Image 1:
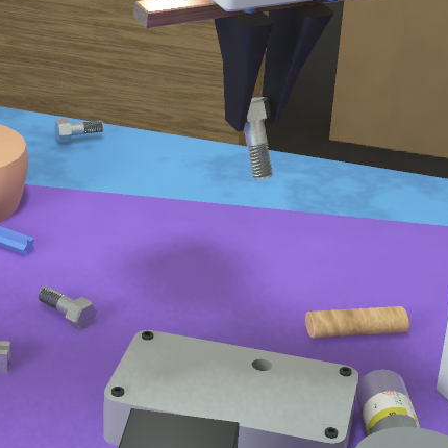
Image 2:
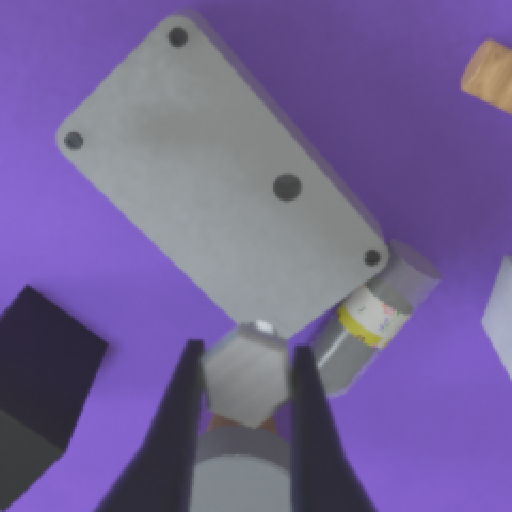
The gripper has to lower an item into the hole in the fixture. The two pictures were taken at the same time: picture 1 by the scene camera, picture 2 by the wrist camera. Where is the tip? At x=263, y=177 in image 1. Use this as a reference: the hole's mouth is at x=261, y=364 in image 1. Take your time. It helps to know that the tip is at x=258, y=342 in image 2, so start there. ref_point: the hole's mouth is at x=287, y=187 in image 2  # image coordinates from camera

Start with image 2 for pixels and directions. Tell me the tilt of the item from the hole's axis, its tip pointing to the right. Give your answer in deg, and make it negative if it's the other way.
2
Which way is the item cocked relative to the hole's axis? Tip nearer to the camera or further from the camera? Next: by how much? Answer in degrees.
Further, 21°
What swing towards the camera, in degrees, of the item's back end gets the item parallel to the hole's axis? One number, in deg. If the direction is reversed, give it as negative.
-21
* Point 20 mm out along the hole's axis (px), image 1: x=265, y=323
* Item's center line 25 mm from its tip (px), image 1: x=251, y=111
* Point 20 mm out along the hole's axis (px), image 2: x=288, y=212
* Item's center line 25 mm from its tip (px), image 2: x=247, y=373
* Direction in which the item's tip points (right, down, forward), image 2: [0.07, -0.14, 0.99]
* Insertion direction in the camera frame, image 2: [0.02, -0.48, 0.88]
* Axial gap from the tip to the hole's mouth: 87 mm
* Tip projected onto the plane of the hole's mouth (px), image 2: x=263, y=186
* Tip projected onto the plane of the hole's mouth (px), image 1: x=247, y=369
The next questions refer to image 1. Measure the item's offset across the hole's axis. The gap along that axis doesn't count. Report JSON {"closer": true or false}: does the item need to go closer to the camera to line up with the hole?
{"closer": false}
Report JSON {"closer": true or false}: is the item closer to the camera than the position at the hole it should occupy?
{"closer": true}
